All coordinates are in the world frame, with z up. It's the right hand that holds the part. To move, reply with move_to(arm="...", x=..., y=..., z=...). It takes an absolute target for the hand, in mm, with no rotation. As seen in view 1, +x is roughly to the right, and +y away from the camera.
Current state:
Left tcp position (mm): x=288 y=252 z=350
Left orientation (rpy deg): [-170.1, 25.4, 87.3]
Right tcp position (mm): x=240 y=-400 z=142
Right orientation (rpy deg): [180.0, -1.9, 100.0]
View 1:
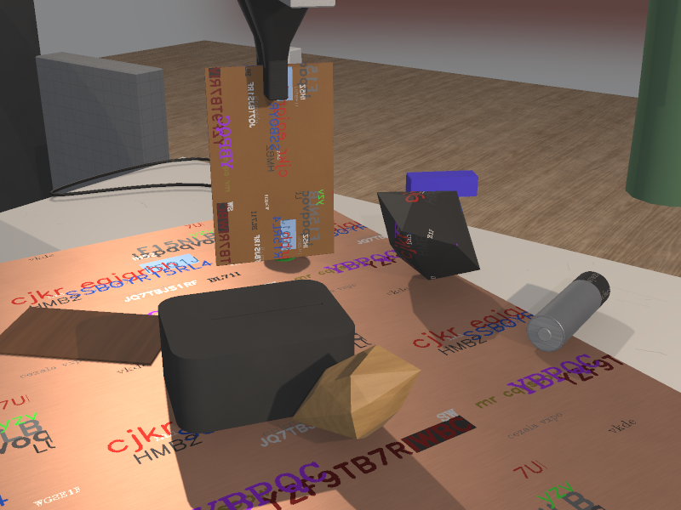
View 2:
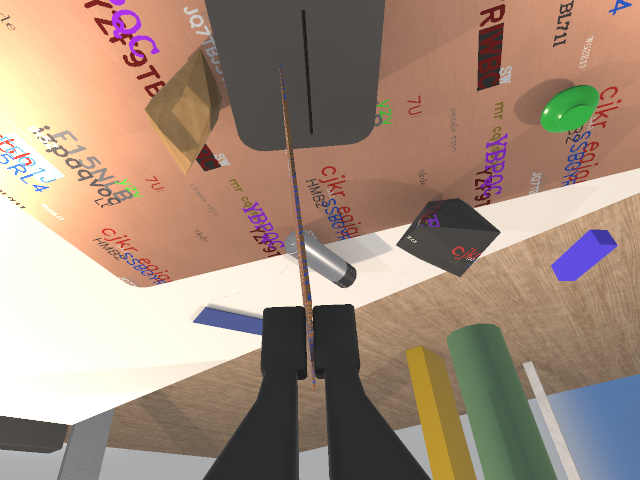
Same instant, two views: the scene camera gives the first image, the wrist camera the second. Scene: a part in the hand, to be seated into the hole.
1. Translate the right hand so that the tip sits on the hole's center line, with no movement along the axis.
move_to(arm="right", x=236, y=-391, z=142)

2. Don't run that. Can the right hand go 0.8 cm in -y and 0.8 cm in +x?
move_to(arm="right", x=248, y=-408, z=142)
